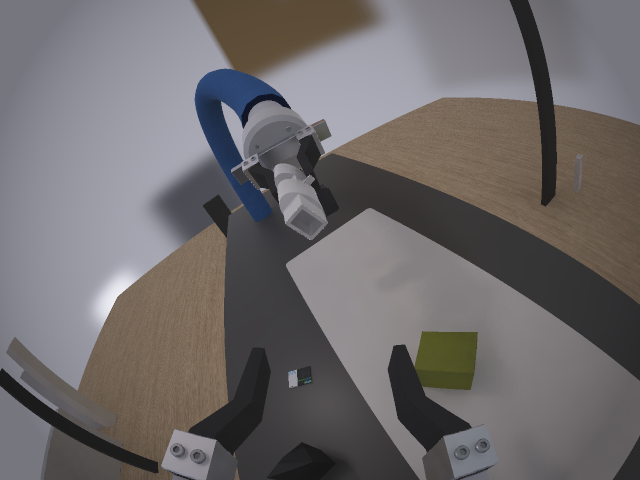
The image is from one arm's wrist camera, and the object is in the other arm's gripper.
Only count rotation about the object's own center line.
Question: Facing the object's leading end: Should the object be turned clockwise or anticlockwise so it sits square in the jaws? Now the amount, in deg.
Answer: Clockwise, 23 degrees

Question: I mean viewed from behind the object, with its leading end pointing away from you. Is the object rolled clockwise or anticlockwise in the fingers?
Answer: Clockwise

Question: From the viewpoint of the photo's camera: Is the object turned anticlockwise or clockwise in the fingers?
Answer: Anticlockwise

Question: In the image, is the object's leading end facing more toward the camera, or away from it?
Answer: Toward
